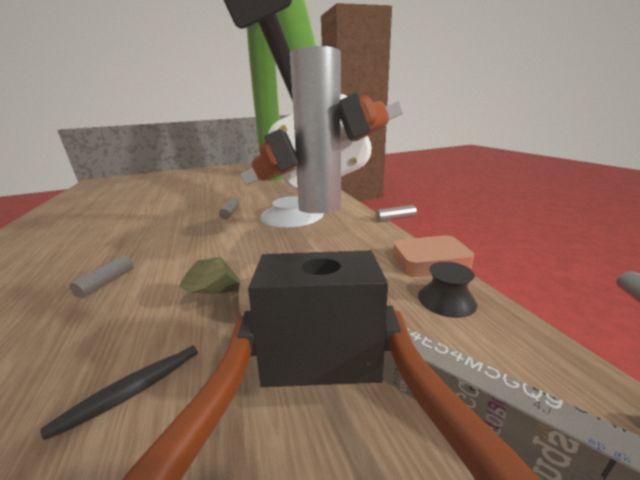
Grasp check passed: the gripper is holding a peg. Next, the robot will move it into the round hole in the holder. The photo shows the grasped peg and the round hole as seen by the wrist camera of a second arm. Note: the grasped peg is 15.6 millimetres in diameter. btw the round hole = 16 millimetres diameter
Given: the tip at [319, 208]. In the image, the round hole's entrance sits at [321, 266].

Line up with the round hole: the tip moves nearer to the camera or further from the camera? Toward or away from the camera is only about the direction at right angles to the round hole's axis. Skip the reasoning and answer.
further
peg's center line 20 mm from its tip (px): [318, 151]
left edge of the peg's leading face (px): [298, 208]
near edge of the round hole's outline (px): [321, 275]
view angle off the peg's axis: 76.2°
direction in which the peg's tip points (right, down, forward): [0.03, 0.94, 0.34]
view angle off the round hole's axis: 65.0°
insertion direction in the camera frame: [0.03, 0.94, 0.34]
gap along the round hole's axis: 24.9 mm
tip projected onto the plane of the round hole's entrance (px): [321, 269]
